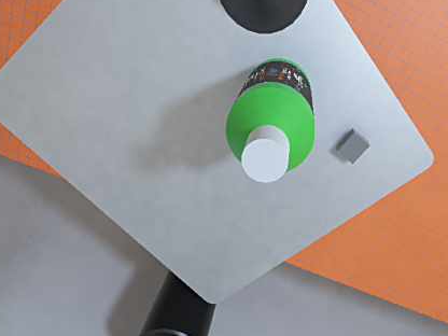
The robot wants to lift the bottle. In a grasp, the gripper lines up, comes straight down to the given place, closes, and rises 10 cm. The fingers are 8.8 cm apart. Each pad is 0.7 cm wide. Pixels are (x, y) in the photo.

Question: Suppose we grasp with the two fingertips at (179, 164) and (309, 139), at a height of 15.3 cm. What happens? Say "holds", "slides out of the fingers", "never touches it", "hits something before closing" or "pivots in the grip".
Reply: holds
